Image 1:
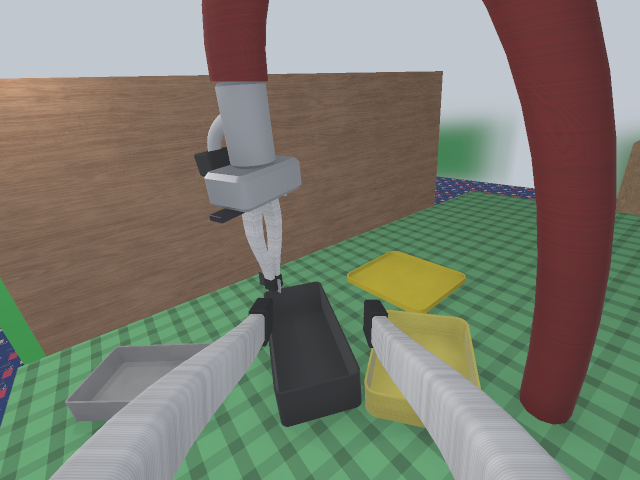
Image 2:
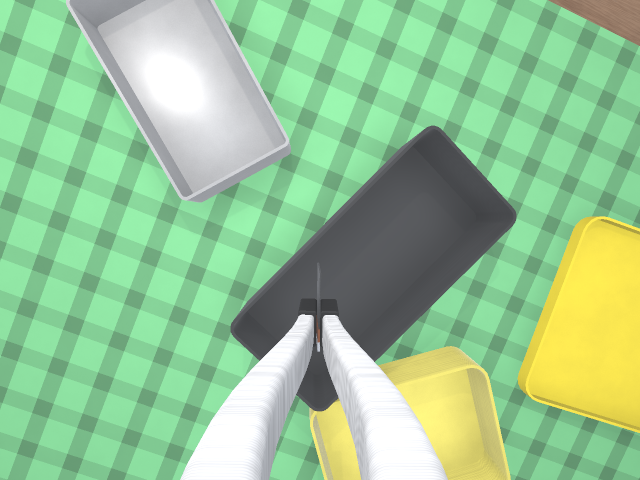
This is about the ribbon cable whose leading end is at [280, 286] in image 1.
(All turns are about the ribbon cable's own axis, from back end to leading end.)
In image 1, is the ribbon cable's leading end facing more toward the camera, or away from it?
Toward
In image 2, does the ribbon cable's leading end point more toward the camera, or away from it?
Away
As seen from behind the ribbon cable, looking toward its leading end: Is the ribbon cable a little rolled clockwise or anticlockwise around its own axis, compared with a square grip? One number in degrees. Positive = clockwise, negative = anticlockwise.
-3
